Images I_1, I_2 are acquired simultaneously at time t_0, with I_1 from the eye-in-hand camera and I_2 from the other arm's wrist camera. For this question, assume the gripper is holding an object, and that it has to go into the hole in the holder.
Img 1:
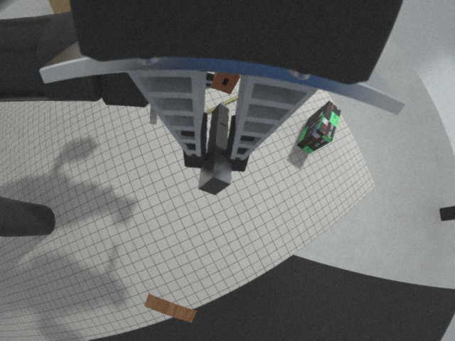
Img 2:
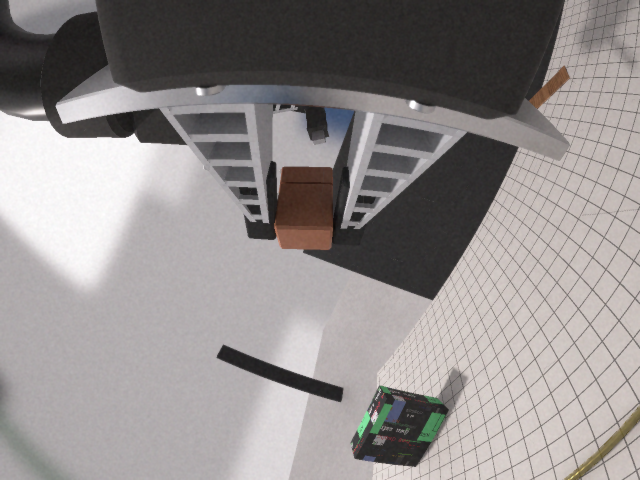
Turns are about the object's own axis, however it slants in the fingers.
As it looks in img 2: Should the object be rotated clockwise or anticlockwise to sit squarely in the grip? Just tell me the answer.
Clockwise
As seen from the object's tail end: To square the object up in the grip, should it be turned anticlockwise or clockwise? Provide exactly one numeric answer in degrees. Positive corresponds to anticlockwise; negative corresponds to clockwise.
+30
